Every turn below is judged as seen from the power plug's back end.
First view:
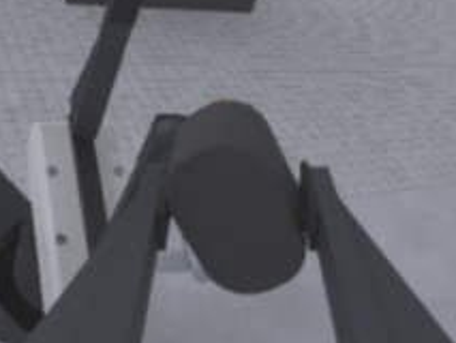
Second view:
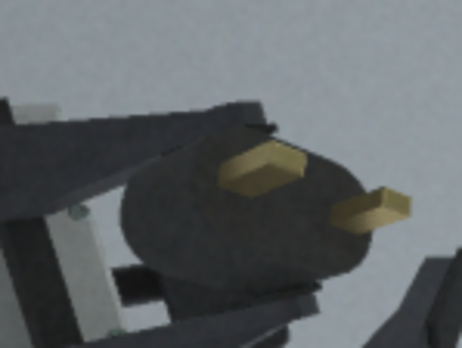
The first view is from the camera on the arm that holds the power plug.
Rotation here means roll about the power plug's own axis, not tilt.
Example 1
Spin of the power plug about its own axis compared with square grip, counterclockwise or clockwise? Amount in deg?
counterclockwise, 27°
